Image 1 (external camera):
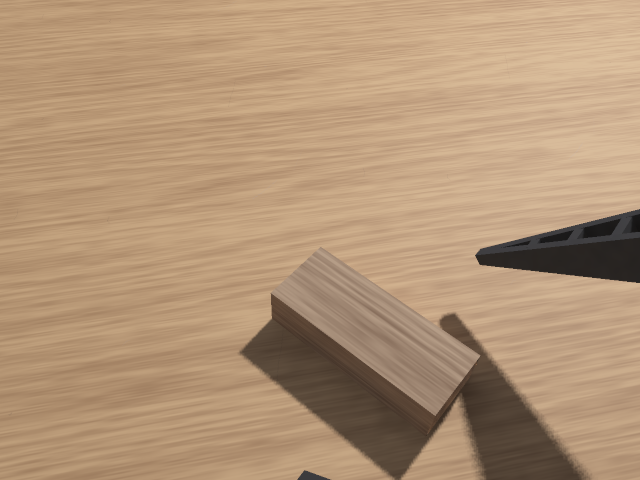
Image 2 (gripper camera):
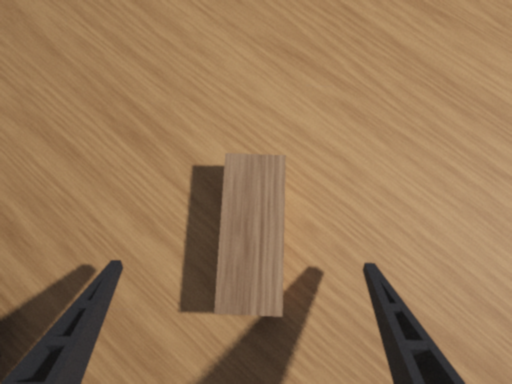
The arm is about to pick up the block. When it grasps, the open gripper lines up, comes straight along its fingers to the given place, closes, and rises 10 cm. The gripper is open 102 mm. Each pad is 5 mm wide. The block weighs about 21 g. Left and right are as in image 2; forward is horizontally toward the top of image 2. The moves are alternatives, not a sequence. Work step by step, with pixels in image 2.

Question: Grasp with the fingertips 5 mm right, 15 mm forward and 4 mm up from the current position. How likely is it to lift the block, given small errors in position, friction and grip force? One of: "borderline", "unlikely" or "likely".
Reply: Open fingertips: (133, 226) and (375, 228)
Their height above the table: 23 mm
Way in: clear.
Between the pads: nothing. They close 5 mm to the side of it.
Answer: unlikely

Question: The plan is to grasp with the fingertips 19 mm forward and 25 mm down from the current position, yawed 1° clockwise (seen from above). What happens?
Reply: Open fingertips: (145, 226) and (345, 231)
Their height above the table: -6 mm
Way in: a finger hits the table at (139, 246).
Answer: A finger hits the table on the way in.

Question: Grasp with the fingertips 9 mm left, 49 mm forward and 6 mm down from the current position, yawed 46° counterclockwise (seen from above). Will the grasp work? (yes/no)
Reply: Open fingertips: (143, 237) and (297, 92)
Their height above the table: 13 mm
Way in: clear.
The fingers overlap it by 10 mm from their tips.
They meet a corner or a slope.
That's too steep for friction to hold.
Answer: no
